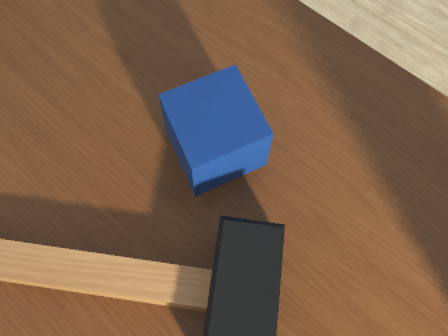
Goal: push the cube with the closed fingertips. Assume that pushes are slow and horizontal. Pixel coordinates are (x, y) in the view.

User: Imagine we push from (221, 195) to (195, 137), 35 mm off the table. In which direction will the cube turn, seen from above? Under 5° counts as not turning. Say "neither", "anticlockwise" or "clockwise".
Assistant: clockwise

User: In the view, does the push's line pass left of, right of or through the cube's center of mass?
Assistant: Left of it

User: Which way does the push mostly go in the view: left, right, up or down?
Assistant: up
